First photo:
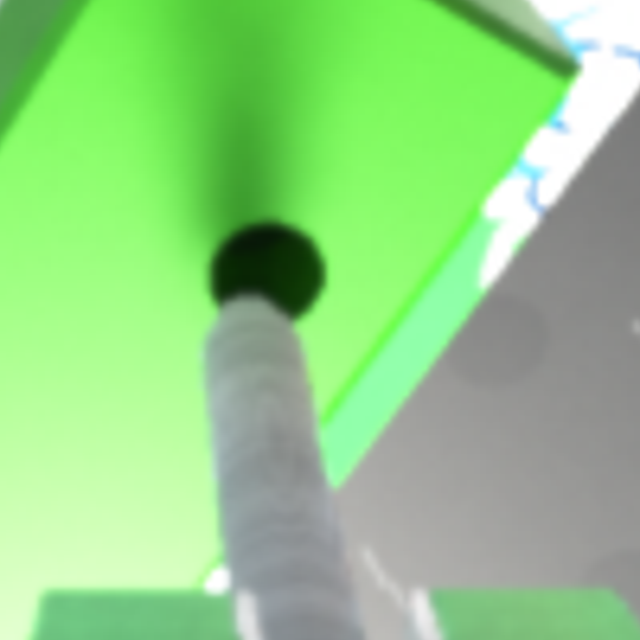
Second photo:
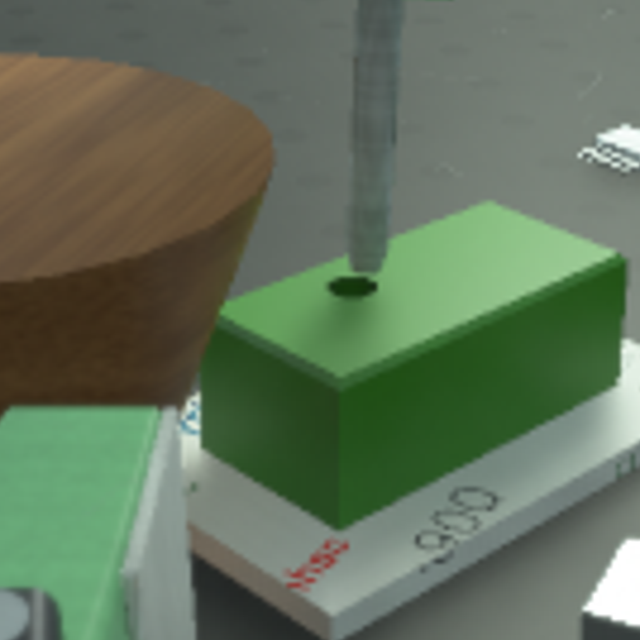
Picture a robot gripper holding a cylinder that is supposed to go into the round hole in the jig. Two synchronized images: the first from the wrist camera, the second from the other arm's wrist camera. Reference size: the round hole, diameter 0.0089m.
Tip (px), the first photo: (248, 328)
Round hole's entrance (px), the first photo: (266, 276)
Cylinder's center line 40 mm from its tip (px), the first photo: (296, 634)
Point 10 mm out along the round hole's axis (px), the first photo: (282, 336)
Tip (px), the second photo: (366, 269)
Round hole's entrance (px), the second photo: (352, 286)
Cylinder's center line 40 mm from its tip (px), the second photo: (377, 50)
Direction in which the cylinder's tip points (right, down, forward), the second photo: [-0.07, 0.92, 0.39]
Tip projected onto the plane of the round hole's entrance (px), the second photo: (365, 280)
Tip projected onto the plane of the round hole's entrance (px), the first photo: (244, 316)

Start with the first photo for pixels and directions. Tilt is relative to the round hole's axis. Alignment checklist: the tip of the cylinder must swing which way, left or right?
left

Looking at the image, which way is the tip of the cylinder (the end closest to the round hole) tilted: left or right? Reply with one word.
right

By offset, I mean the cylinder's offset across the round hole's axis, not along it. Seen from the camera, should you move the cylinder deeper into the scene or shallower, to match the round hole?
Shallower

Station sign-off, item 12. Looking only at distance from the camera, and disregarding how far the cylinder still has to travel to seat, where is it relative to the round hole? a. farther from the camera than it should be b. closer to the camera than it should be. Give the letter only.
a
